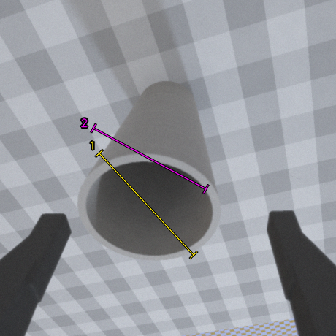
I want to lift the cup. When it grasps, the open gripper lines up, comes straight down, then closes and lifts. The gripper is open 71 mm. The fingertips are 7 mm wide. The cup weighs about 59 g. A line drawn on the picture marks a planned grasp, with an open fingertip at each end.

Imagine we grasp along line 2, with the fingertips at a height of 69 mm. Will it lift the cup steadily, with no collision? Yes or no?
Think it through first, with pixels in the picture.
Open fingertips: (93, 128) and (205, 189)
Way in: clear.
The fingers overlap it by 42 mm from their tips.
Width at the pads: 58 mm
Once gripped, the pads press on it head-on.
Weight: about 59 g
Center of mass: (161, 147), 2 mm horizontally from the middle of where it's gripped
The pads can hold that.
Answer: Yes
